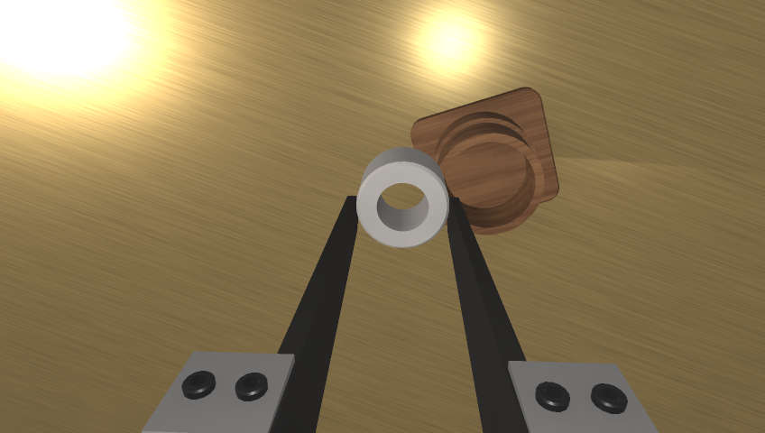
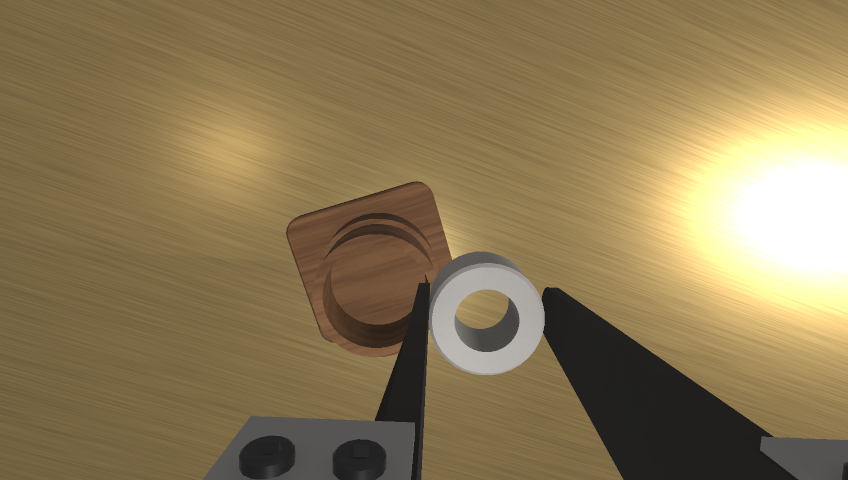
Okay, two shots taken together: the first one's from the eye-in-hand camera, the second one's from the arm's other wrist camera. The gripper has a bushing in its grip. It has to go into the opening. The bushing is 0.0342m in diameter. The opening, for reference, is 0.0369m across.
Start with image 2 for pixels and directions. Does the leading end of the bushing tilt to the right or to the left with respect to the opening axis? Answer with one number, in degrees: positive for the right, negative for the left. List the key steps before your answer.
Leading end at [480, 301]
20 mm back along its center line: [486, 319]
If it were straight, that would be at [492, 321]
The difference has a component of 5.5 px to the left
At about 3.36 px/mm, that's 5.5 / 3.36 = 1.6 mm
Its back end leans asin(1.6 / 20) = 5° that way, so its leading end points to the right
=> 5
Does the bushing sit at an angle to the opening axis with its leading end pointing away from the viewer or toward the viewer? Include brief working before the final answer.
Leading end at [480, 301]
20 mm back along its center line: [486, 319]
If it were straight, that would be at [492, 321]
The difference has a component of 3.5 px toward the viewer
At about 3.2 px/mm, that's 3.5 / 3.2 = 1.1 mm
Its back end leans asin(1.1 / 20) = 3° that way, so its leading end points away from the viewer
=> away
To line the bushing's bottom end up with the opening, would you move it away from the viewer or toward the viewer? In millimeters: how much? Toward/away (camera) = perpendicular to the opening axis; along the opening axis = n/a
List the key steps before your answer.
Image 2: leading end at [480, 301], opening at [376, 297]
Image 1: leading end at [402, 187], opening at [488, 186]
Let g be the gap along the axis, d the offset away from image 2's camera, and s the offset to the right in image 2
s ≈ 33.6 mm
In image 2 it looks -1.3 mm out along the axis: 0.28 g + 0.9 d - 0.33 s = -1.3
In image 1 it looks -8.4 mm out along the axis: 0.31 g - 0.95 d - 0.04 s = -8.4
Solving: g = 5.4 mm, d = 9.2 mm
=> toward, 9.2 mm
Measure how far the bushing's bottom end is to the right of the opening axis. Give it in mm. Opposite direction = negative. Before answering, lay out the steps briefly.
Leading end at [480, 301], opening at [376, 297]
Gap along the axis ≈ 5.7 mm
Pushed straight in, it lands at [477, 296]
Its miss has a component of 97.2 px to the right
Scale that way ≈ 2.89 px/mm
Offset = 97.2 / 2.89 = 33.6 mm
=> 33.6
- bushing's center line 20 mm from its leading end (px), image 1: [402, 205]
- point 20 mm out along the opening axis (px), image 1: [493, 202]
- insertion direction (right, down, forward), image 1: [0.14, -0.36, 0.92]
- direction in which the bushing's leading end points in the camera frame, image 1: [0.05, -0.39, 0.92]
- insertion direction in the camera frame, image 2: [-0.07, -0.17, 0.98]
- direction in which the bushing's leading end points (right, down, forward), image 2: [0.03, -0.14, 0.99]
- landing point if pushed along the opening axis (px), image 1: [404, 183]
